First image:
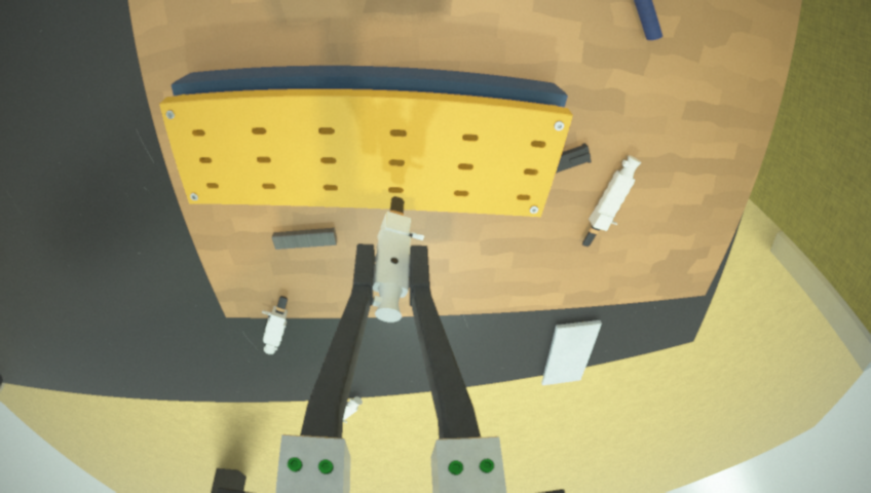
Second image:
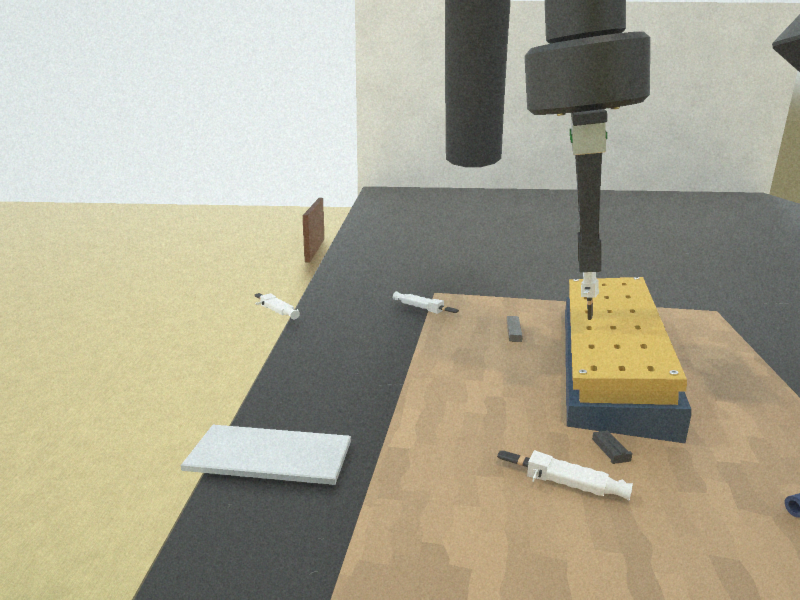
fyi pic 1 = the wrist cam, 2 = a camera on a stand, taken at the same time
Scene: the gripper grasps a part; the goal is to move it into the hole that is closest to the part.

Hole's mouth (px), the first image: (395, 190)
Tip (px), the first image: (397, 198)
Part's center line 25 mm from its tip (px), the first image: (394, 236)
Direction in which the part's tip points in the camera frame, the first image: [-0.02, -0.70, 0.72]
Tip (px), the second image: (590, 318)
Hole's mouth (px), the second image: (589, 327)
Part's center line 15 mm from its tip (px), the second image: (589, 297)
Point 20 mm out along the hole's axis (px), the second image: (588, 299)
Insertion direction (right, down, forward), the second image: [0.12, 0.94, 0.31]
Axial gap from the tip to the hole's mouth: 7 mm
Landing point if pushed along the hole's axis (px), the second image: (590, 328)
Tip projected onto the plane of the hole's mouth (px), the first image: (398, 189)

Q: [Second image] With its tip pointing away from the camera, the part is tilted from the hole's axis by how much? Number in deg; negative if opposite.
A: -1.3

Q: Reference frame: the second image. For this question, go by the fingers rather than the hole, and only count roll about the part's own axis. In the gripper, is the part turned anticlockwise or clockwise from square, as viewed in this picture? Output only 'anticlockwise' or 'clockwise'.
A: clockwise

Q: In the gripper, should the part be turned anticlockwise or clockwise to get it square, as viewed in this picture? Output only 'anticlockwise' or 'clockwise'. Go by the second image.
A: anticlockwise

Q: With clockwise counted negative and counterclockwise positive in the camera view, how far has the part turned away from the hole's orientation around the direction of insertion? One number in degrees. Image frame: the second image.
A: -16.3°

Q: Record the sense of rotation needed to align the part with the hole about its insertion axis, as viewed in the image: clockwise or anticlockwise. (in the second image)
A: anticlockwise

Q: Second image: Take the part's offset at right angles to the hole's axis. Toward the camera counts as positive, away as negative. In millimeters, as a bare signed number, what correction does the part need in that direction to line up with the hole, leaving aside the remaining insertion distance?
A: -1

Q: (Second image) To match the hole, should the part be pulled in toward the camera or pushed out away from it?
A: Pushed out
